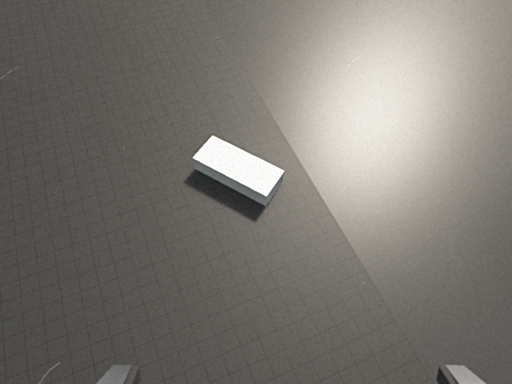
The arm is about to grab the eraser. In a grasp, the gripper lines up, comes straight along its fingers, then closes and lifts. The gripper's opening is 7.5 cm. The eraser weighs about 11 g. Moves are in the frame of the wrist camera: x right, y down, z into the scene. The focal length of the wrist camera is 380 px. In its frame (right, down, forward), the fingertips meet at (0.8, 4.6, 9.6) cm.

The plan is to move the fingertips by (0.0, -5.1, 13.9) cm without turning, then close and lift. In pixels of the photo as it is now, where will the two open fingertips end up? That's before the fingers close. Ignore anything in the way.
(209, 183) and (330, 183)

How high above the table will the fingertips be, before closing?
1.0 cm

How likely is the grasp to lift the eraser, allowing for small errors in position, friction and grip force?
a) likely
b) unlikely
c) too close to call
b

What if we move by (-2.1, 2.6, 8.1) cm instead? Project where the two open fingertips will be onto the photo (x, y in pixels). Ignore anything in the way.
(147, 346) and (308, 346)

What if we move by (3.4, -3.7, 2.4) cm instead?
(271, 216) and (508, 218)

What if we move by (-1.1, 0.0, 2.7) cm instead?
(131, 332) and (362, 332)
